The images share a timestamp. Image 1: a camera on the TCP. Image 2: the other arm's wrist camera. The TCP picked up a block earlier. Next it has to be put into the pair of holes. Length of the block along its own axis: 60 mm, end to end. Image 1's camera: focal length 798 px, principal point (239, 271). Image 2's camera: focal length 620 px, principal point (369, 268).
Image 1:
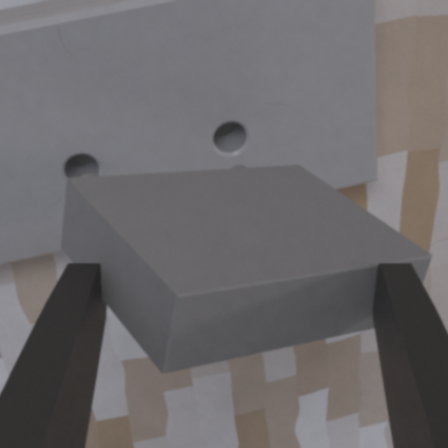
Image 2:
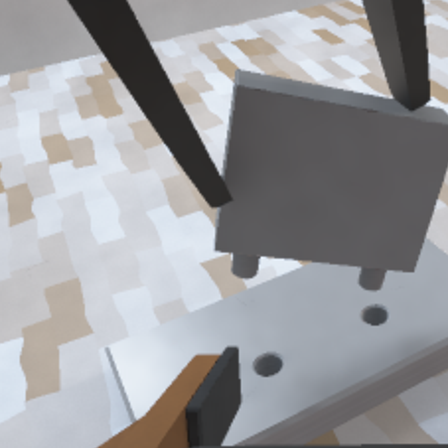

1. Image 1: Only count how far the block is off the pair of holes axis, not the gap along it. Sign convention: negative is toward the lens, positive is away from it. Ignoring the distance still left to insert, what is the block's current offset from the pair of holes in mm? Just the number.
-4.6

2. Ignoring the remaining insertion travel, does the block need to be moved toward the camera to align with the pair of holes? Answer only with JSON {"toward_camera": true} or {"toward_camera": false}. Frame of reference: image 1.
{"toward_camera": false}

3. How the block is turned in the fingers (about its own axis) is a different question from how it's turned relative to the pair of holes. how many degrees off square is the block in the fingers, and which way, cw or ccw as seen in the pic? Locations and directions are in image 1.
13° cw

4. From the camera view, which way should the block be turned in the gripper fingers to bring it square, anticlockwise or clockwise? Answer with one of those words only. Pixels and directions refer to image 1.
anticlockwise

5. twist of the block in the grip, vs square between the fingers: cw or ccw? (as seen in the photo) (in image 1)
cw

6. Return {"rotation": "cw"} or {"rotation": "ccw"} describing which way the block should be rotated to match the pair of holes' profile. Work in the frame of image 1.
{"rotation": "ccw"}

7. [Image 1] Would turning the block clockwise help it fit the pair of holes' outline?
No.

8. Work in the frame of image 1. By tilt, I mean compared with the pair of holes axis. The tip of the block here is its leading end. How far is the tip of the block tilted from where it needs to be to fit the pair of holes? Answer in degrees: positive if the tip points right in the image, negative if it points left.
-20°
